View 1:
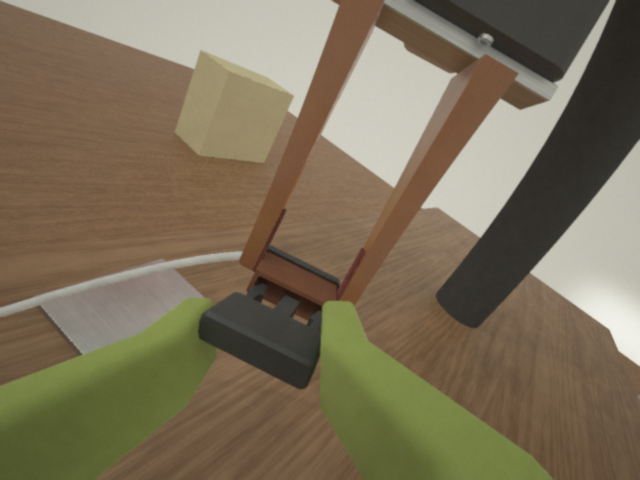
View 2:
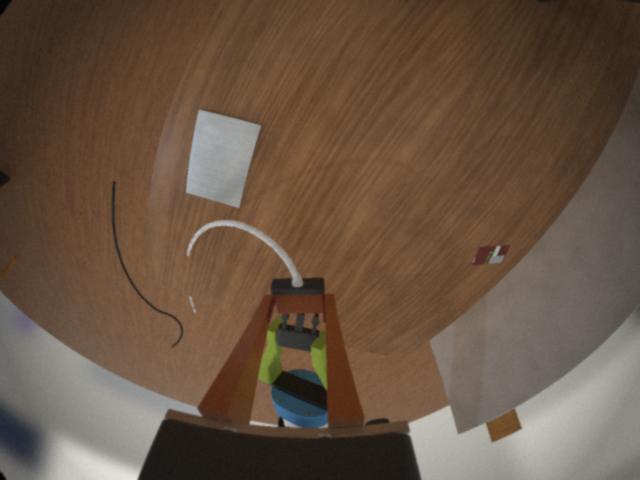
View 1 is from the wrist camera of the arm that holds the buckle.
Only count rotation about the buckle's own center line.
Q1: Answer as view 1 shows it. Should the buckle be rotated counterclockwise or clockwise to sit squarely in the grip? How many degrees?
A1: 22° counterclockwise
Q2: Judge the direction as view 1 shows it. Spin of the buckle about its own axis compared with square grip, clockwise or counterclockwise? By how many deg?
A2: 22° clockwise
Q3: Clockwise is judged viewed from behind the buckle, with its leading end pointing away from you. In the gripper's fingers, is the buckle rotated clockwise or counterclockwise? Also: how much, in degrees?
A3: 22° clockwise
